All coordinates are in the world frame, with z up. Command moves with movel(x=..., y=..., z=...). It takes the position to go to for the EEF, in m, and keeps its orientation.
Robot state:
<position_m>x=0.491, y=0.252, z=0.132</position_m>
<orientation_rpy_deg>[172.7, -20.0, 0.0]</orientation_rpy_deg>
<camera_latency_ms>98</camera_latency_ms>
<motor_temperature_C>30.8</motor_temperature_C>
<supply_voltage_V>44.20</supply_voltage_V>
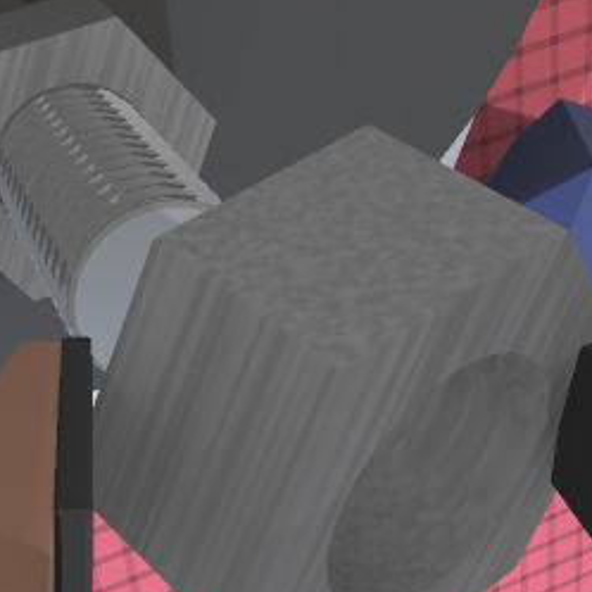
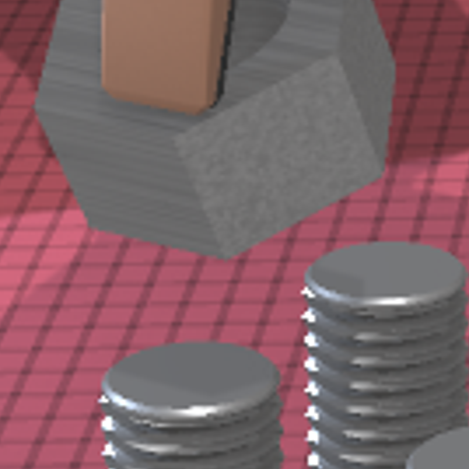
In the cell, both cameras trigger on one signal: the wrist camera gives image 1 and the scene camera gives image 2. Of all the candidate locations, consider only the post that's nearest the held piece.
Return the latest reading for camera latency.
98 ms
